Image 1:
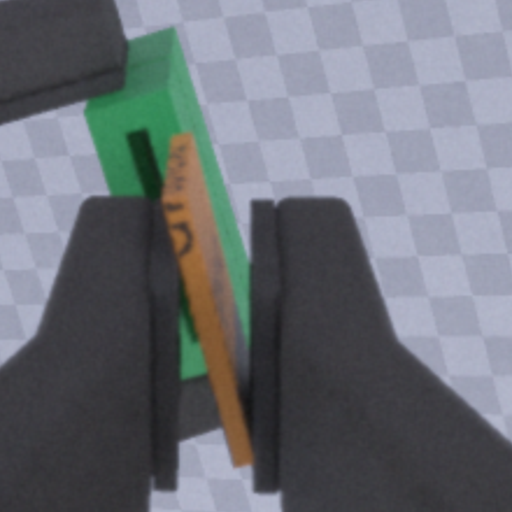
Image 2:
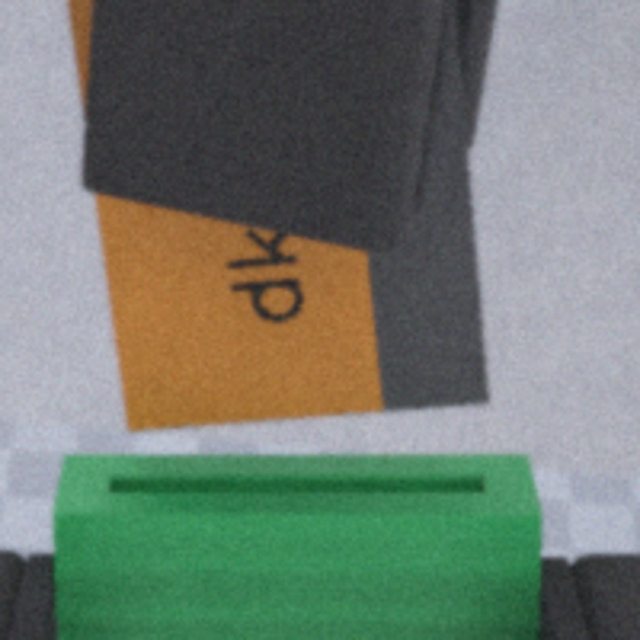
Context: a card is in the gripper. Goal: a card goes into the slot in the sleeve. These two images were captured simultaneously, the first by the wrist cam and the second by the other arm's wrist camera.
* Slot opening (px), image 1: (169, 238)
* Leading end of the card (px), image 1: (210, 245)
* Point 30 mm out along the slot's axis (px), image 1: (161, 351)
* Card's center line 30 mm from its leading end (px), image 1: (210, 327)
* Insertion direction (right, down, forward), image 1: [0.09, -0.21, 0.97]
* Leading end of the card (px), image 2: (306, 413)
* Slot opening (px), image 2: (294, 483)
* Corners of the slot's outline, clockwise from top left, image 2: (110, 475), (480, 475), (483, 491), (108, 490)
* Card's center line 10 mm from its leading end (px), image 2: (290, 272)
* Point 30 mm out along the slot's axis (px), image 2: (293, 37)
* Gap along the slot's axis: 3.1 mm
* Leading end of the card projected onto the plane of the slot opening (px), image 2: (306, 456)
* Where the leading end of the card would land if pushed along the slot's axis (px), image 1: (211, 234)
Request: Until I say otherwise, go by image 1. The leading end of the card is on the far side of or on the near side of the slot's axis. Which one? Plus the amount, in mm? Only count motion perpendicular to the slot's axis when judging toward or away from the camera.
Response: Near side, 0.6 mm
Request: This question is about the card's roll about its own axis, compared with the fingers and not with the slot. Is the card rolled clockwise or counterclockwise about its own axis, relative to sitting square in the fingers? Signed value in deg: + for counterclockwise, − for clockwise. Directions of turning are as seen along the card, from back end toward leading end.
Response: 14
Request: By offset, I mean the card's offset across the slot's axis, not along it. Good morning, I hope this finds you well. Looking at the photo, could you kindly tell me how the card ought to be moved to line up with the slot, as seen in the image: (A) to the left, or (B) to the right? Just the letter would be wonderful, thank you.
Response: A
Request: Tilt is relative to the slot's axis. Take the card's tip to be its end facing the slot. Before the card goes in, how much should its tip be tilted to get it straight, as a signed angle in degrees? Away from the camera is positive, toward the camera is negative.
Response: -6°
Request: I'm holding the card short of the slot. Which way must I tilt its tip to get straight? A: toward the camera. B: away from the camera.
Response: A
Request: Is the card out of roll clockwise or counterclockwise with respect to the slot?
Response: Clockwise
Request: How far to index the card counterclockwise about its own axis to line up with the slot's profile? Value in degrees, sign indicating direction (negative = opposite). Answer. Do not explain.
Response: 2
